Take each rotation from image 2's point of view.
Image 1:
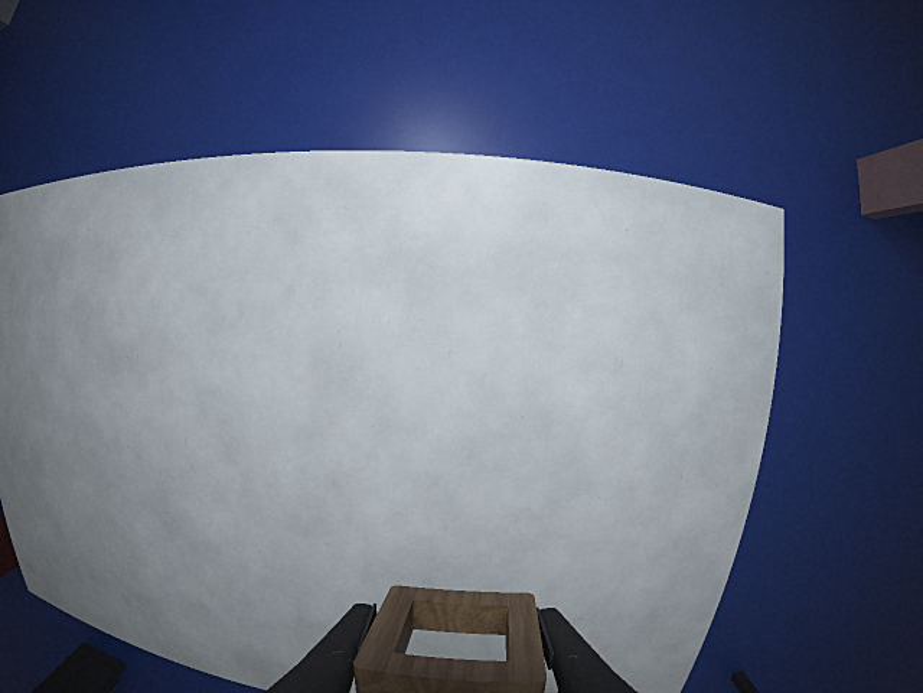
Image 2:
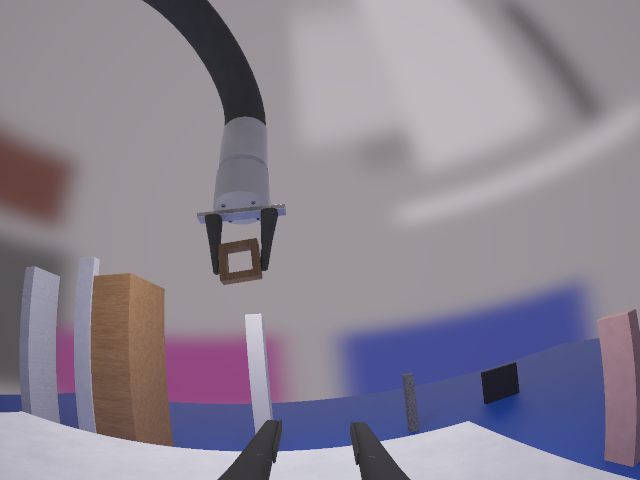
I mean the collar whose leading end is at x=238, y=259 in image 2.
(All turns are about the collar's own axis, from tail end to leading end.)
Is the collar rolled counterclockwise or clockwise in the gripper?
counterclockwise
